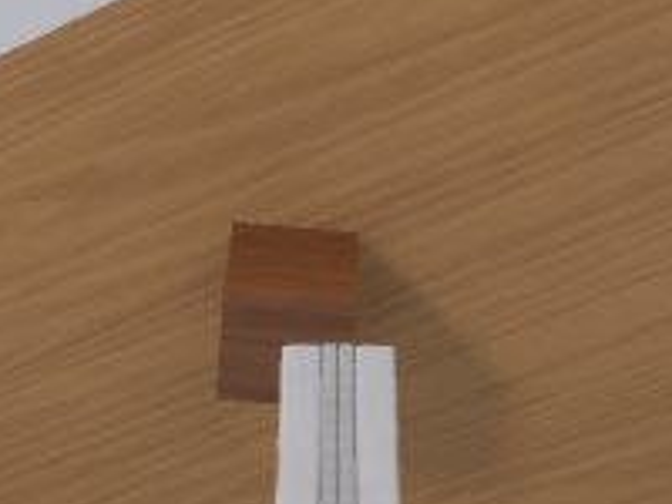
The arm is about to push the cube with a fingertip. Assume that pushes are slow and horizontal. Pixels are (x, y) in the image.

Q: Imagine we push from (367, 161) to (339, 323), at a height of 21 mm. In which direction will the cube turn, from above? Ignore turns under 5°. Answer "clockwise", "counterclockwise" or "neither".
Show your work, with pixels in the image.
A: In the image, it goes mostly down.
The center of mass is at (288, 314). Projected to the push's height, it's at (286, 337).
The push's line passes right of the center of mass.
Pushing down, right of the center of mass, turns it clockwise.
Answer: clockwise
